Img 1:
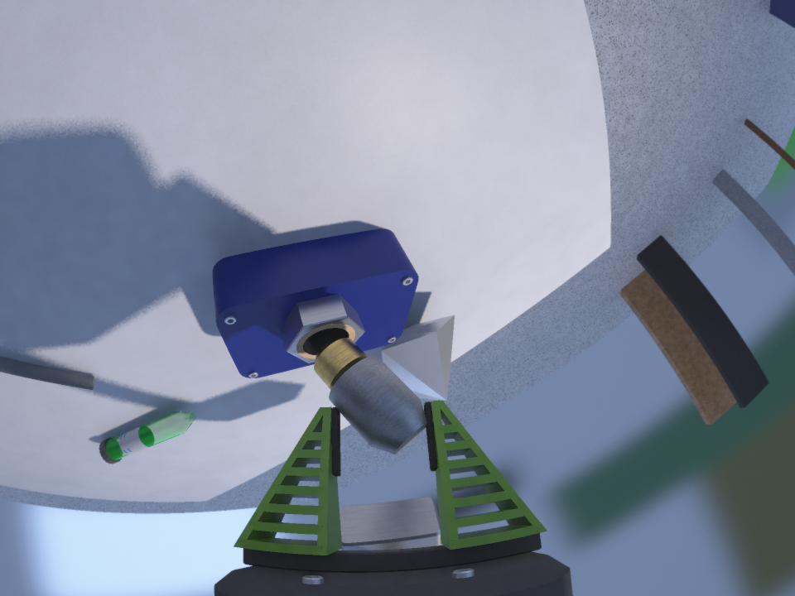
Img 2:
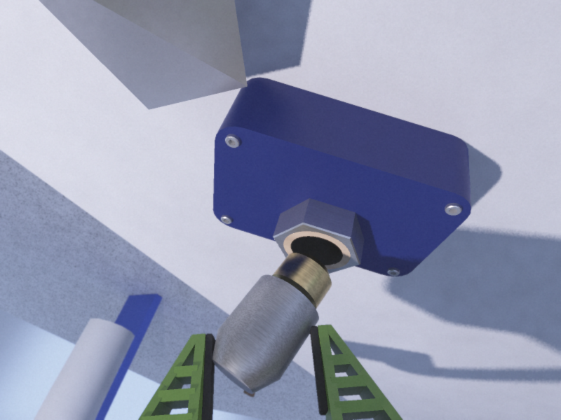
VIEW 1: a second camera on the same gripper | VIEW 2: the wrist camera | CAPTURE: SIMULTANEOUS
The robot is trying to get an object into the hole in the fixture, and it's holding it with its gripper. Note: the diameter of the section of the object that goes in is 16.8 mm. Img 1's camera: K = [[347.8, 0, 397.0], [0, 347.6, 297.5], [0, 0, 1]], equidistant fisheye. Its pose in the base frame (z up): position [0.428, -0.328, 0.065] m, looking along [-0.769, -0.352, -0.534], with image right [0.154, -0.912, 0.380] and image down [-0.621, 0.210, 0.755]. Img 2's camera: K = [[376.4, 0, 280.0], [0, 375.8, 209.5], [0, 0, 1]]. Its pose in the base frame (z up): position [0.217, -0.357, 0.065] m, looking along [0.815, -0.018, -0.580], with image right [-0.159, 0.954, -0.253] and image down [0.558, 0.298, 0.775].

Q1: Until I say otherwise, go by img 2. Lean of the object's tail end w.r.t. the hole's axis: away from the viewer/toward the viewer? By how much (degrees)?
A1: 0 degrees
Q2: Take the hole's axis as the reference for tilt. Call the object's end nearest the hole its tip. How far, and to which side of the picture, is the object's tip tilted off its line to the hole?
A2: 20° to the right
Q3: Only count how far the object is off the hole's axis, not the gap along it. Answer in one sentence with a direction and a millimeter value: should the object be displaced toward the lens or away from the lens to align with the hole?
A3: It should be displaced 1.6 mm toward the lens.
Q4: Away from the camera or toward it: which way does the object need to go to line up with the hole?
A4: toward
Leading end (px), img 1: [329, 351]
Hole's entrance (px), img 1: [326, 342]
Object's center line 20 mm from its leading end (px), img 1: [366, 392]
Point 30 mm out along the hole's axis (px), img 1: [353, 419]
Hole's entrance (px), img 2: [316, 251]
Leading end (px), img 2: [312, 266]
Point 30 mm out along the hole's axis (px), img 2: [294, 341]
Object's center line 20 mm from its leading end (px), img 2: [276, 315]
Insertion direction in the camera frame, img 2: [0.25, -0.77, 0.58]
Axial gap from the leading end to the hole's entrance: 0.47 cm
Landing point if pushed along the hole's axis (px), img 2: [315, 253]
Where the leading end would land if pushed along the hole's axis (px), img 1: [325, 339]
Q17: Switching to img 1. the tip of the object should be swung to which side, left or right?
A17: right
